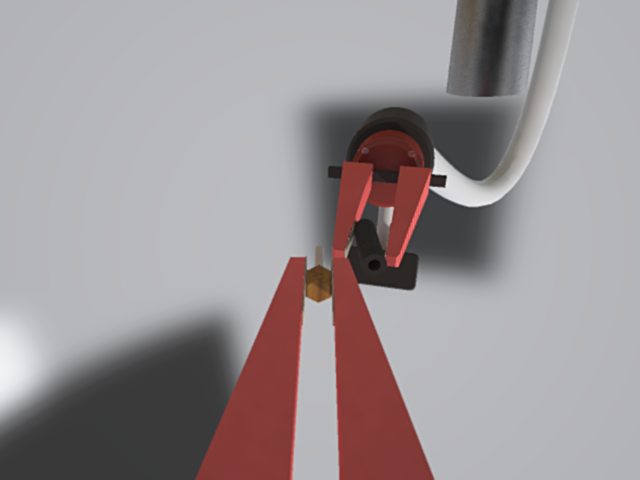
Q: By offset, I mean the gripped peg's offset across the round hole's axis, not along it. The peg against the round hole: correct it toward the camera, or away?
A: away
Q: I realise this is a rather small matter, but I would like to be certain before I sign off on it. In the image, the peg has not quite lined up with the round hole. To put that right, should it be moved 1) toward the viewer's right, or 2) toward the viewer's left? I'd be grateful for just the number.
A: 1
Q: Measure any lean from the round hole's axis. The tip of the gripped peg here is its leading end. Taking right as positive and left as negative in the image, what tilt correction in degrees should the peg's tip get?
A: -2°
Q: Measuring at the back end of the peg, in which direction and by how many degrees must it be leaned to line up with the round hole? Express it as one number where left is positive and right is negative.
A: -2°
